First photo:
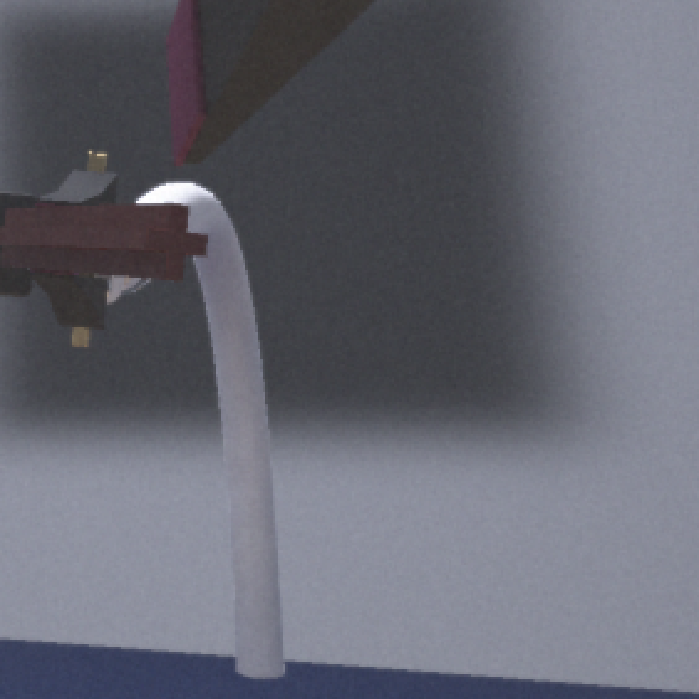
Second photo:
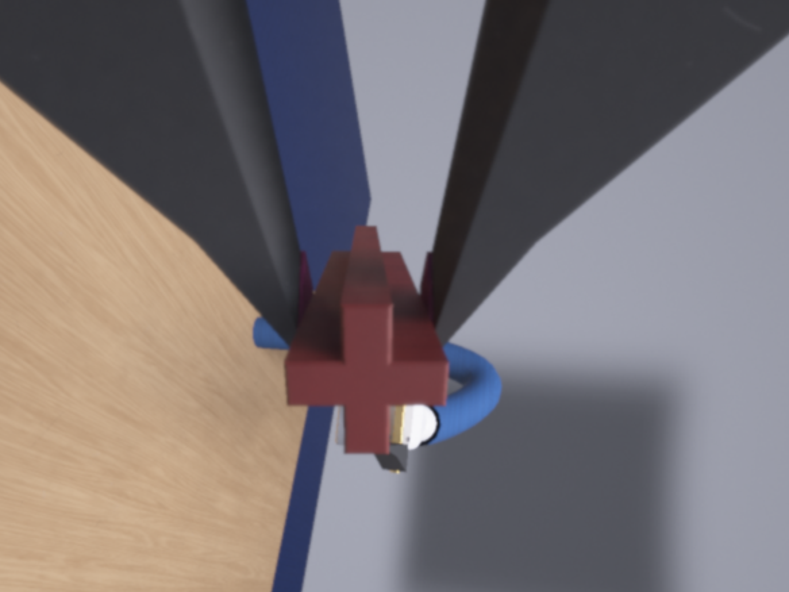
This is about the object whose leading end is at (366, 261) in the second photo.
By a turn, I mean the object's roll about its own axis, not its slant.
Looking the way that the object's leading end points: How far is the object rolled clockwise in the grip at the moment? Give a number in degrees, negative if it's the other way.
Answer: 0

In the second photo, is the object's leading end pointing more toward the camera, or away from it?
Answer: Away
